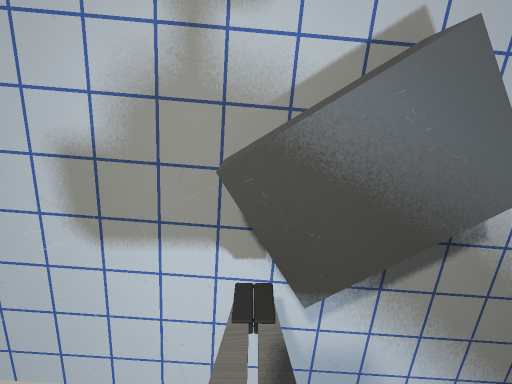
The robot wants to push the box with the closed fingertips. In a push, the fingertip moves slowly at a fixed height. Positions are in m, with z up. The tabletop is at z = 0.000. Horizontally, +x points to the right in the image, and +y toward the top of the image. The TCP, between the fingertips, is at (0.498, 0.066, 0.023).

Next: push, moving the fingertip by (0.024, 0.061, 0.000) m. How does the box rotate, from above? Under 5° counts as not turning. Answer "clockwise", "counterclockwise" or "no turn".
clockwise

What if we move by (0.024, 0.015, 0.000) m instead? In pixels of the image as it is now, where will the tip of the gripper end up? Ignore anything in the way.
(302, 262)
